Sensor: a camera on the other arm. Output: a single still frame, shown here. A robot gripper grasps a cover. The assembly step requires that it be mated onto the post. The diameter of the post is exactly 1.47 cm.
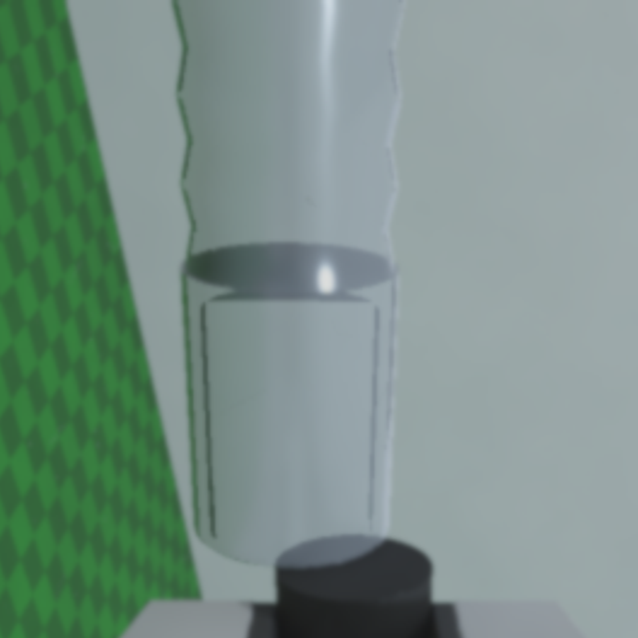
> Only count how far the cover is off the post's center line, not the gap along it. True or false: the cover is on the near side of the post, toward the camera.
False

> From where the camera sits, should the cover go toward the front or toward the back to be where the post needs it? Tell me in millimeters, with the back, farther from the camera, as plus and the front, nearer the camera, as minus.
-8.4 mm

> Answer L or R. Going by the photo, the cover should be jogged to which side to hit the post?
R

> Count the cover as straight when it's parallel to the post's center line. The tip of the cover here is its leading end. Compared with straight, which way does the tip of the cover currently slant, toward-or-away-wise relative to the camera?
Away from the camera
